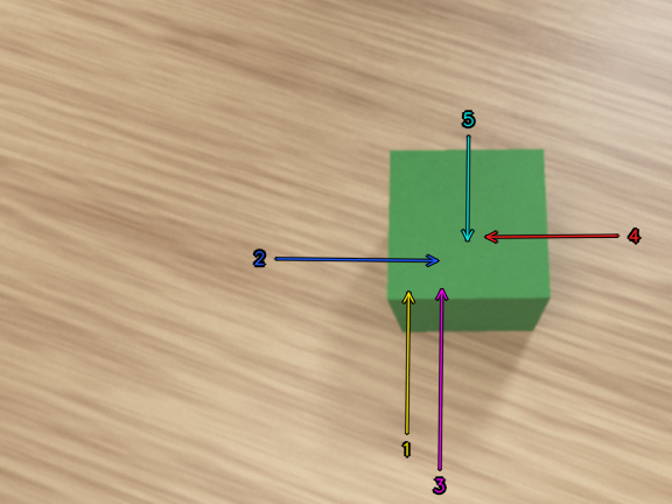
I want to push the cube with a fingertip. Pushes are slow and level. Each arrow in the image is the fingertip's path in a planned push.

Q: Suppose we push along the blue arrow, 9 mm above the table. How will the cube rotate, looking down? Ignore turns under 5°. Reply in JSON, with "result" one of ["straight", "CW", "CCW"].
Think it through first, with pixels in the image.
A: The push goes from (276, 258) to (437, 260).
In the image, it goes mostly right.
The center of mass is at (467, 247). Projected to the push's height, it's at (467, 260).
The push's line passes through the center of mass.
Pushing right, through the center of mass, slides it with almost no turn.
Answer: {"result": "straight"}
